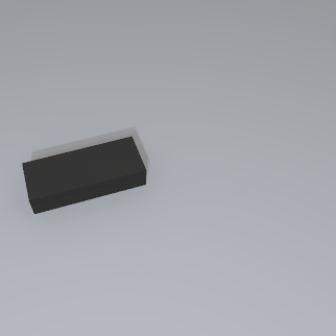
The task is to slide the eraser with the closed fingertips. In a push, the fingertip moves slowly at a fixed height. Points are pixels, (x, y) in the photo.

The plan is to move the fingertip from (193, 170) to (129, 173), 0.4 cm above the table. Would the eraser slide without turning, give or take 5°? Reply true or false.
true
